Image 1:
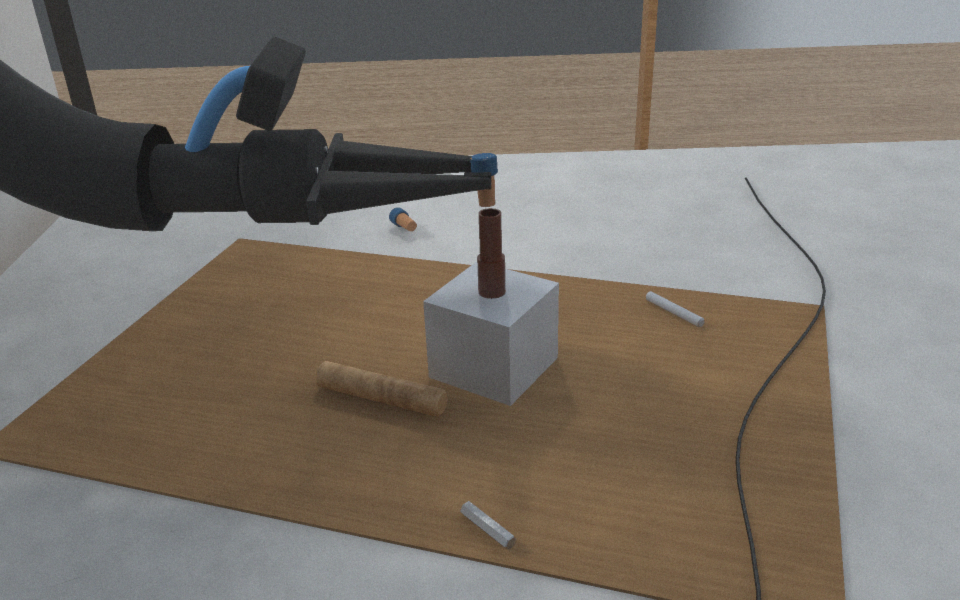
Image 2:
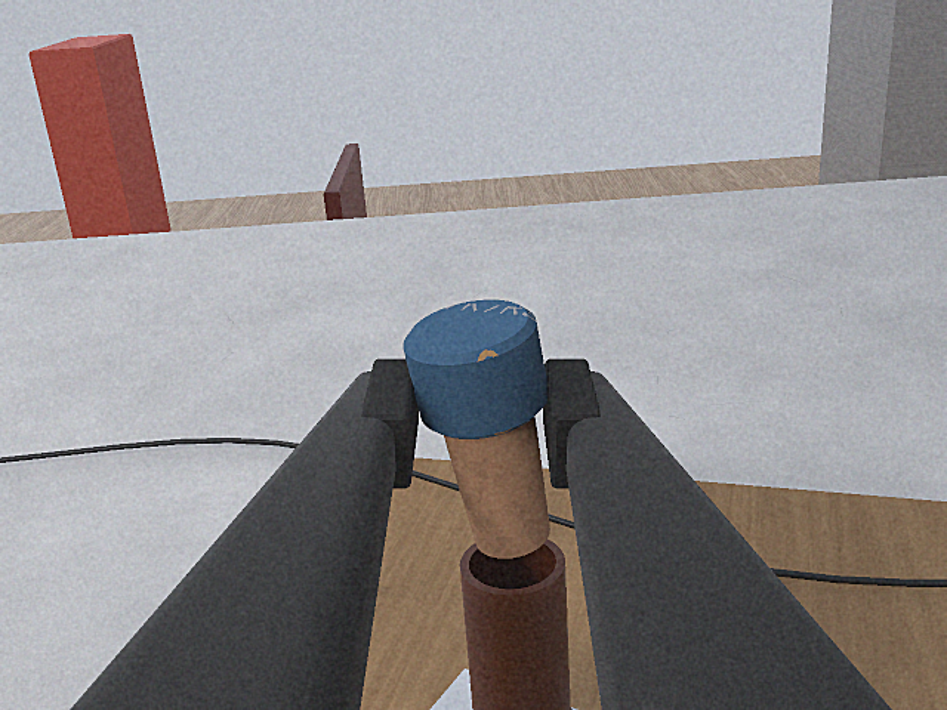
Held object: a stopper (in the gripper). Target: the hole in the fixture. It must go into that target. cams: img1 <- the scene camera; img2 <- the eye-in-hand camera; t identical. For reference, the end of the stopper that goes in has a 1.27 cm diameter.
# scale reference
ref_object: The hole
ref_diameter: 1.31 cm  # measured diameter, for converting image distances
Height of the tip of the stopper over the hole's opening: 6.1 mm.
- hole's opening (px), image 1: (489, 212)
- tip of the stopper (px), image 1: (487, 204)
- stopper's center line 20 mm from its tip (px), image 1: (485, 176)
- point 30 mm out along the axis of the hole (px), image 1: (488, 171)
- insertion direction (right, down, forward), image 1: [0.03, 0.87, 0.50]
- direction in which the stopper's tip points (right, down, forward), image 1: [0.08, 0.92, 0.39]
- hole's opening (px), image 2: (512, 562)
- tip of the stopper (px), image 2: (512, 533)
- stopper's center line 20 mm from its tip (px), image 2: (487, 416)
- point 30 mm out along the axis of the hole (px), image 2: (501, 380)
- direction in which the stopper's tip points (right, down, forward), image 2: [0.18, 0.88, 0.44]
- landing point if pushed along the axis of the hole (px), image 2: (514, 568)
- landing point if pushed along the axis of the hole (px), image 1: (487, 213)

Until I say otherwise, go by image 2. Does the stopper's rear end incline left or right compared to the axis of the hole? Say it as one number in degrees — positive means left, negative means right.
7

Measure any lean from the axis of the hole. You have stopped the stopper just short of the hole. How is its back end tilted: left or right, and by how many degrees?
Left, 7°

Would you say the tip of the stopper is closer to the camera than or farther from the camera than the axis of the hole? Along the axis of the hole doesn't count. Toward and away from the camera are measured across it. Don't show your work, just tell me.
closer

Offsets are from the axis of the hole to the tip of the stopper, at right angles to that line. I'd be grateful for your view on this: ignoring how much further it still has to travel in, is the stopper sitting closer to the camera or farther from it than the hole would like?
closer

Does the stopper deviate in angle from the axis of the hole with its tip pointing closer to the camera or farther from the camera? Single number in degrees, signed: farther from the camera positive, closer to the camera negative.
3

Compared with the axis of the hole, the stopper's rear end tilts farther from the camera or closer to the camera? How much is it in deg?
3 degrees closer

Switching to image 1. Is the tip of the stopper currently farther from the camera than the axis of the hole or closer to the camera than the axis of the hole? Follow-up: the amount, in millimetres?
0 mm

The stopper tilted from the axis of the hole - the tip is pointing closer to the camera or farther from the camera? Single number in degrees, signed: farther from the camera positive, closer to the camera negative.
-7

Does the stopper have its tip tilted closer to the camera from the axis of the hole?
yes
